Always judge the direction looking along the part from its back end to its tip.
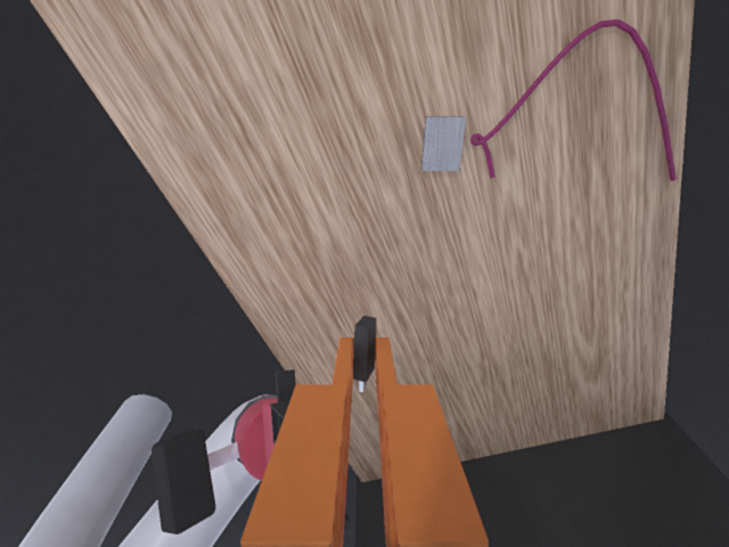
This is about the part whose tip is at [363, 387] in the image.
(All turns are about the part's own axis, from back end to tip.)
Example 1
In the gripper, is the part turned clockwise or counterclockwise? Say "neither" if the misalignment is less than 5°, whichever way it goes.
clockwise
